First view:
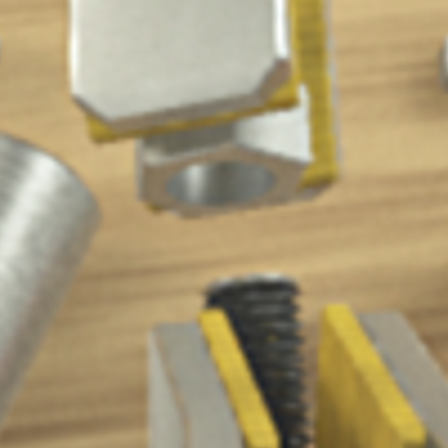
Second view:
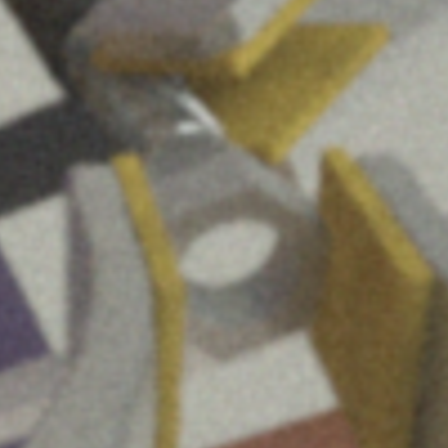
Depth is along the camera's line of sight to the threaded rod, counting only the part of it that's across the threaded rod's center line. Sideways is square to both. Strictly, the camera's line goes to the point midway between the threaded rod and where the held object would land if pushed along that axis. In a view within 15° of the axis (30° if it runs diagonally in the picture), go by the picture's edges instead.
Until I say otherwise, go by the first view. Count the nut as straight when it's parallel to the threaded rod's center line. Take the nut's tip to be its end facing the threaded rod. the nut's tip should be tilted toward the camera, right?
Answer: no
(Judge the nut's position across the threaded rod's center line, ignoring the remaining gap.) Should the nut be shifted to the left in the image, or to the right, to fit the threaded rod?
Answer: It should be shifted to the right.
